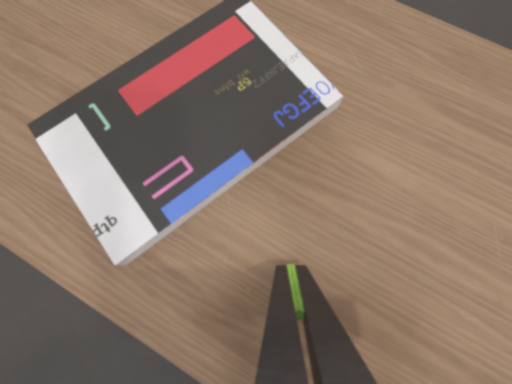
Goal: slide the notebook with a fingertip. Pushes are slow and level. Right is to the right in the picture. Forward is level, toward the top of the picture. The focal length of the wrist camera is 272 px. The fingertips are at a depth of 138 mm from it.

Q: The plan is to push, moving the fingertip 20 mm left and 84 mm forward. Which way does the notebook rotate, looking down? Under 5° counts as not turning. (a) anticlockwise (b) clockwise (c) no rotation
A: a

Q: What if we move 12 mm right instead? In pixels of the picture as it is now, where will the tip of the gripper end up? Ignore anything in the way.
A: (314, 268)

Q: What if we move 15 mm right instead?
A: (320, 268)

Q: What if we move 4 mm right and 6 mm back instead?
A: (298, 281)

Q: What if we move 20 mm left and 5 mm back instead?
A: (250, 278)

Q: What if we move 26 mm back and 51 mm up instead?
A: (311, 366)
